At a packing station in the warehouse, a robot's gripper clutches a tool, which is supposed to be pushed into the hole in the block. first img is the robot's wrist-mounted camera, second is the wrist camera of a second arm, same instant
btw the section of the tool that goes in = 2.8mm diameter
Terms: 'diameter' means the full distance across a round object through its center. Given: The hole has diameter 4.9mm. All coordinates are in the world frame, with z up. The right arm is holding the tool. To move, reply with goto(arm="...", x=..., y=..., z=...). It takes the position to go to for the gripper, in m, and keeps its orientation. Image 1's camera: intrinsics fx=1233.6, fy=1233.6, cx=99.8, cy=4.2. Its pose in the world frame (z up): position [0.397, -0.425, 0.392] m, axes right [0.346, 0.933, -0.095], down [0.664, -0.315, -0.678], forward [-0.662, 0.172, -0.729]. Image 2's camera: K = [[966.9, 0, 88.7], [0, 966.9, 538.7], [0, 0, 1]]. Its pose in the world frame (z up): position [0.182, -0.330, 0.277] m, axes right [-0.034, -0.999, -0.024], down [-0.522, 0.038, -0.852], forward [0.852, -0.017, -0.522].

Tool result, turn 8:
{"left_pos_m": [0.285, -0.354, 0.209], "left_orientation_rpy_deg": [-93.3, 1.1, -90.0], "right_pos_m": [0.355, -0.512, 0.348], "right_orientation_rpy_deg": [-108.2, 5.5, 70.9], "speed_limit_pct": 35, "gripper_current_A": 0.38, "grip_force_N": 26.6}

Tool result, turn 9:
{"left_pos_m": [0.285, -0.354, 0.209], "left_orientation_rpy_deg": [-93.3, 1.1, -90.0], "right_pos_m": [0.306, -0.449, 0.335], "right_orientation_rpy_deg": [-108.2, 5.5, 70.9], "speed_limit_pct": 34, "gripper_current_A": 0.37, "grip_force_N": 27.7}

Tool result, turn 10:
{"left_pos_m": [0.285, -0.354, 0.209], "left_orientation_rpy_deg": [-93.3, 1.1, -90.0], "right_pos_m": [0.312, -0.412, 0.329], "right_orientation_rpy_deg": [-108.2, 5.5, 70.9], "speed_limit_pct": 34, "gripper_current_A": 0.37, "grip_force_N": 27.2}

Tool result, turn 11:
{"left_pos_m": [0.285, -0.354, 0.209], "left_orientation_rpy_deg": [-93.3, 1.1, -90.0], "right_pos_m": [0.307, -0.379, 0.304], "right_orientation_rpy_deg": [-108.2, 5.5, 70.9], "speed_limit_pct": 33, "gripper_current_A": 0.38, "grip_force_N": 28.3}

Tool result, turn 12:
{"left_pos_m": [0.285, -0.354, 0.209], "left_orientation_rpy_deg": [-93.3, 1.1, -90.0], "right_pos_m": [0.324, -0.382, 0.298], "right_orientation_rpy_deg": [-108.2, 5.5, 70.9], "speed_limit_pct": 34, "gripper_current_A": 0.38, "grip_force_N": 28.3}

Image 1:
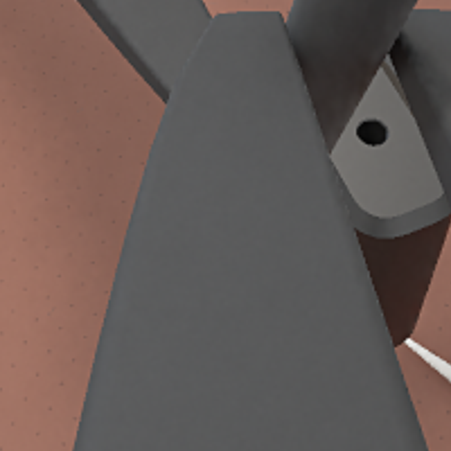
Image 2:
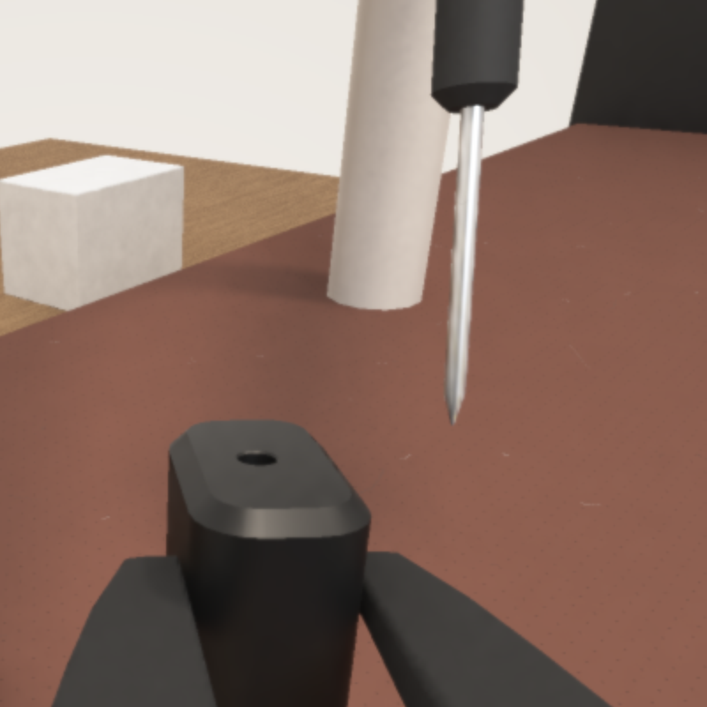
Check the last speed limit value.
34%

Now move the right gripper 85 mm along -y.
goto(arm="right", x=0.324, y=-0.467, z=0.298)

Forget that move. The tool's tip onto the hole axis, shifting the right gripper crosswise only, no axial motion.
goto(arm="right", x=0.314, y=-0.354, z=0.300)
